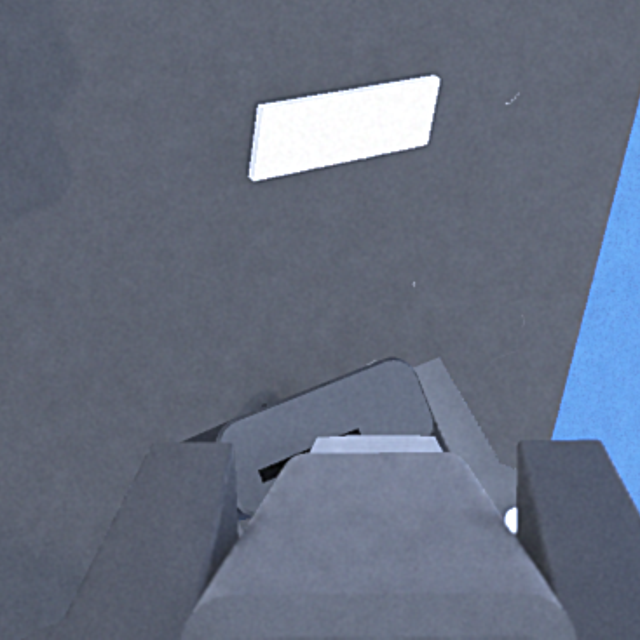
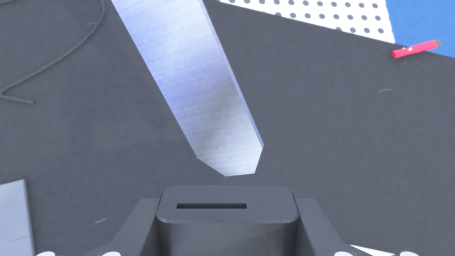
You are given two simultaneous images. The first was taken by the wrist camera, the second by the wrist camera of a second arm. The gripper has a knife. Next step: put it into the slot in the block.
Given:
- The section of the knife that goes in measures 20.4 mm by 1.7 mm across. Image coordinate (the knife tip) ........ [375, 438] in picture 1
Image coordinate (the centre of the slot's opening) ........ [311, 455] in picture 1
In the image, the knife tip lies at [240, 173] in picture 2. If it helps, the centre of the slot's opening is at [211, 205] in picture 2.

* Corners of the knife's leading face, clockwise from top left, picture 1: [350, 435], [401, 435], [401, 440], [350, 440]
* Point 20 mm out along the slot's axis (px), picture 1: [347, 445]
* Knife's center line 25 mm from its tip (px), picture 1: [376, 451]
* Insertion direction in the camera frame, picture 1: [-0.34, 0.30, 0.89]
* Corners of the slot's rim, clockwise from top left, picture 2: [177, 203], [246, 203], [246, 208], [176, 208]
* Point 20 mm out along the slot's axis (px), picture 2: [210, 148]
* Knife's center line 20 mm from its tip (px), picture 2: [211, 115]
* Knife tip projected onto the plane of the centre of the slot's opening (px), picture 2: [239, 208]
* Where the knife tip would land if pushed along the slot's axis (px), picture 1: [353, 444]
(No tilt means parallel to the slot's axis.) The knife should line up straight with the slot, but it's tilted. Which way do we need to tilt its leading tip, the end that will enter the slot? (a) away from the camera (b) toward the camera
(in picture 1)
b
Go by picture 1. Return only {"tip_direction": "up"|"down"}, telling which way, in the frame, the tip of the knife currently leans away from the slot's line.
{"tip_direction": "up"}
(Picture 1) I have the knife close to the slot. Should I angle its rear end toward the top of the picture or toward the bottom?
Top
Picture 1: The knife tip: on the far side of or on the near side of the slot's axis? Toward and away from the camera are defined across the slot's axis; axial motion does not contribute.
Far side
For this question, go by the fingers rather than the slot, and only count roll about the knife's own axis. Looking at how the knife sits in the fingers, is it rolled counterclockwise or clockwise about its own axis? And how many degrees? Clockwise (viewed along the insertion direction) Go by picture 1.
0 degrees
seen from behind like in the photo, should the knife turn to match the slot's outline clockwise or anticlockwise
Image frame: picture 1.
anticlockwise
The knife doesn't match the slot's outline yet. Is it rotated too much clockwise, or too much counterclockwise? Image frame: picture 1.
It's rotated too much clockwise.
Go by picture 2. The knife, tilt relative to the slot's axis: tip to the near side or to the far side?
Far side
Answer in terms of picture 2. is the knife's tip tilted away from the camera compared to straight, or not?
yes
